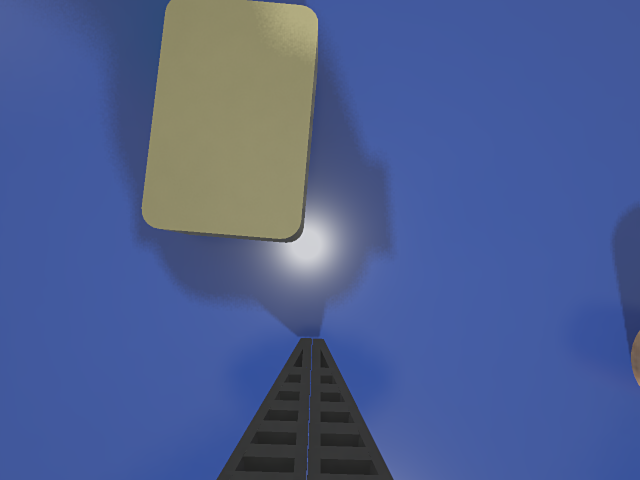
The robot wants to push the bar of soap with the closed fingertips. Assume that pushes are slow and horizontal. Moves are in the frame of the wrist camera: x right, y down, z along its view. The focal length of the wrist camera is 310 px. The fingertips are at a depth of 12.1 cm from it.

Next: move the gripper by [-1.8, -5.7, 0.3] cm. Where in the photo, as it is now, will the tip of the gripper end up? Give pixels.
[268, 204]

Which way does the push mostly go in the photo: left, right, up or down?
up

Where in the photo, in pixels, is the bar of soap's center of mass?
[240, 128]

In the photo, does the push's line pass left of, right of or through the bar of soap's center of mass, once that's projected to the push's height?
Through it

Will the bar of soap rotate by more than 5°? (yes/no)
no
